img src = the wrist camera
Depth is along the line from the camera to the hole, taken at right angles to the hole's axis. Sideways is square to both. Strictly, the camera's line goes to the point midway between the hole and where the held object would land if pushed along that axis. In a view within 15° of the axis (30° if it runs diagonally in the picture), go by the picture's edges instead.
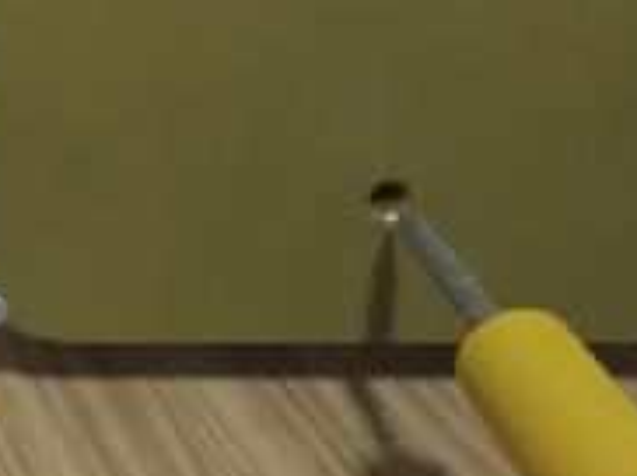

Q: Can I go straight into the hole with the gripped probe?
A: Yes. It's lined up and straight, so push it straight in.
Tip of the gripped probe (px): (400,212)
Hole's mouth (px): (389,200)
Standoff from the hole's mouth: 3.4 mm
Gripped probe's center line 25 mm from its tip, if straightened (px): (475,310)
